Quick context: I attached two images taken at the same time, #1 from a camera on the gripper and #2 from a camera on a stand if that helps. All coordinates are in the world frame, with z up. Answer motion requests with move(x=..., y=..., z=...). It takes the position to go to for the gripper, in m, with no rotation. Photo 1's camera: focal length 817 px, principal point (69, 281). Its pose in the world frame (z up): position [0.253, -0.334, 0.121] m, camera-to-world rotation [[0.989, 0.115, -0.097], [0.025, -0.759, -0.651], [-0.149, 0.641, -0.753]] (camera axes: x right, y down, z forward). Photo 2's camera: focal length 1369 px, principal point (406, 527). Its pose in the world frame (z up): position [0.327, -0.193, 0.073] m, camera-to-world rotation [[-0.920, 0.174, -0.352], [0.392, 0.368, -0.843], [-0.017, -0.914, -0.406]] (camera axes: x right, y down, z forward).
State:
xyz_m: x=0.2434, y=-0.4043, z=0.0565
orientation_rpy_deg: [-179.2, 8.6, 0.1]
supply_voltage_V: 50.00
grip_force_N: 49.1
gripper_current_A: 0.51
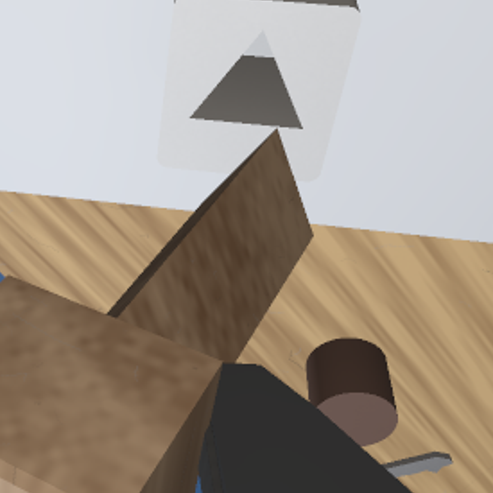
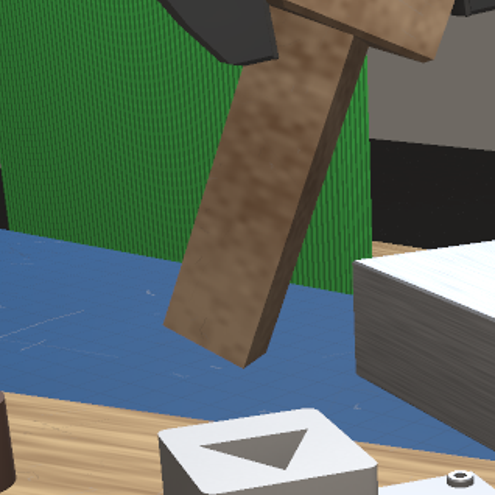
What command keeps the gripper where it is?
move(x=0.2434, y=-0.4043, z=0.0565)
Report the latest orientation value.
[-179.2, 8.6, 0.1]
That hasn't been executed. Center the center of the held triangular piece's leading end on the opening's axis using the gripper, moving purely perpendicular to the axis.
move(x=0.2402, y=-0.3956, z=0.0565)
